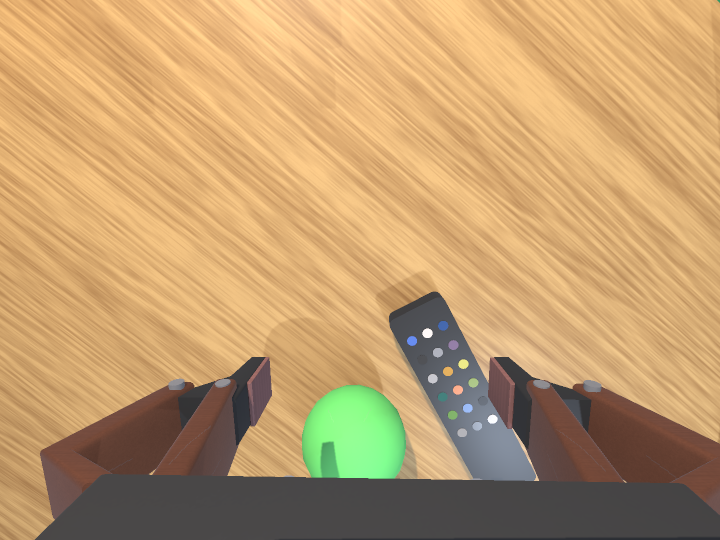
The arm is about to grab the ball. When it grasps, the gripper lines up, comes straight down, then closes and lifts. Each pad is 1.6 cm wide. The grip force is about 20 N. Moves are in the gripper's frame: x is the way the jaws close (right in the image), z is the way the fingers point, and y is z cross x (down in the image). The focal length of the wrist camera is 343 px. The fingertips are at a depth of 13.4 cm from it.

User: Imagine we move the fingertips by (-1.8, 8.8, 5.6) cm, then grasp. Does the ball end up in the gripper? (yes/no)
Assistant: no

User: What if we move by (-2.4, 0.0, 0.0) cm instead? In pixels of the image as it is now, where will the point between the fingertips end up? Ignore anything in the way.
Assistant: (318, 376)

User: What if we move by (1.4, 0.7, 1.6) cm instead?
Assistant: (410, 374)

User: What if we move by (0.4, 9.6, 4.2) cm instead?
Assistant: (386, 500)
